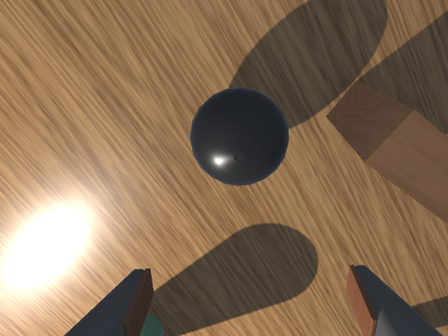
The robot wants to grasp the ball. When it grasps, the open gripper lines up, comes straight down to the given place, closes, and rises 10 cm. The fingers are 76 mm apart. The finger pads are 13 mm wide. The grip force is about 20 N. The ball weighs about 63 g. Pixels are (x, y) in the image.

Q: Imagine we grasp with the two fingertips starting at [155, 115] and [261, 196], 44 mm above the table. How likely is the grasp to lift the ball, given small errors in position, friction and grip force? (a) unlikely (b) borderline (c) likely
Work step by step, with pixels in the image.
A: Way in: clear.
The fingers overlap it by 13 mm from their tips.
They meet a corner or a slope.
That's too steep for friction to hold.
Answer: a
